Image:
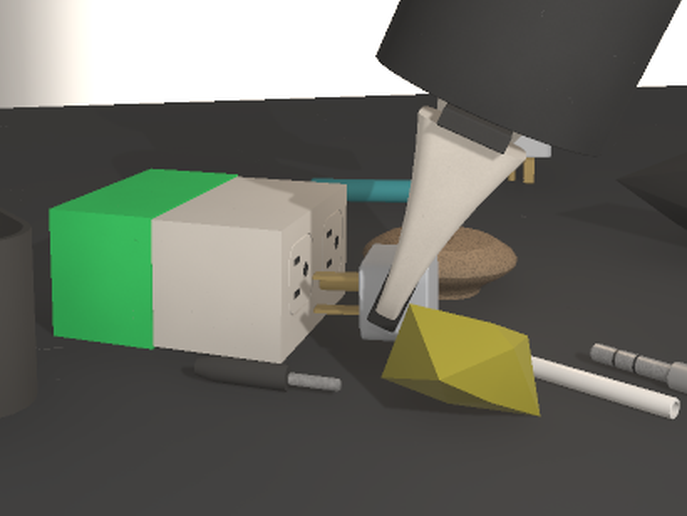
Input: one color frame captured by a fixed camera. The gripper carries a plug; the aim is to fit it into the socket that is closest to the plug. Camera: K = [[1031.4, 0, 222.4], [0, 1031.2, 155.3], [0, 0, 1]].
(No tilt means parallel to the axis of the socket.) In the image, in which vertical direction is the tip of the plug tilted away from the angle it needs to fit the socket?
Down
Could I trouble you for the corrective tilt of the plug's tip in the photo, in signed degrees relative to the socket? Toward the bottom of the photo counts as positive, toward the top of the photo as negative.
-4°
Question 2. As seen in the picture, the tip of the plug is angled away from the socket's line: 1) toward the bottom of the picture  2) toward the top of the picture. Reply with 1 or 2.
1
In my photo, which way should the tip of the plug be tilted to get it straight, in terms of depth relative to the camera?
Away from the camera
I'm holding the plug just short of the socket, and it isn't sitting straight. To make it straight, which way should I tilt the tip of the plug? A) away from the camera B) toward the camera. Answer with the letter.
A
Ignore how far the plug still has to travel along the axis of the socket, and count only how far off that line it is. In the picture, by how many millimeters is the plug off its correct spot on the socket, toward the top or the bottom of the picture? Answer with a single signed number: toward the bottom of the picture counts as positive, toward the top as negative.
+5 mm
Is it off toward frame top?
No
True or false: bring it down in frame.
False
